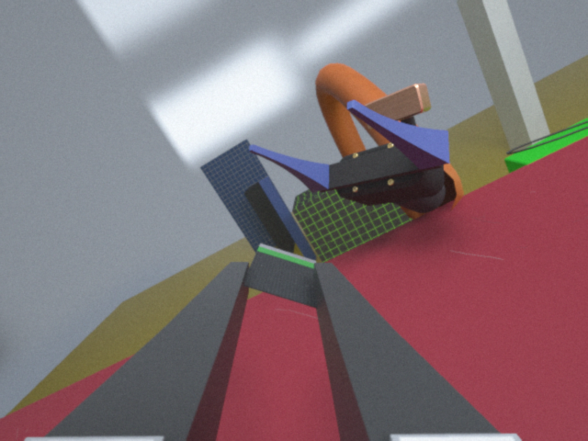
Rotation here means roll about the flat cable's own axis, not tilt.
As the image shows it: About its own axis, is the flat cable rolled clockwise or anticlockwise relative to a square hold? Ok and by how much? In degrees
Clockwise, 16°

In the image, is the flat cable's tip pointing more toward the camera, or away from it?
Away

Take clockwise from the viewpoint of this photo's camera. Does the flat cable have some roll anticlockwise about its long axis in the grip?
No

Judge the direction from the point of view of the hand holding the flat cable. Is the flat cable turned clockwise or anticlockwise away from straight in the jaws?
Clockwise
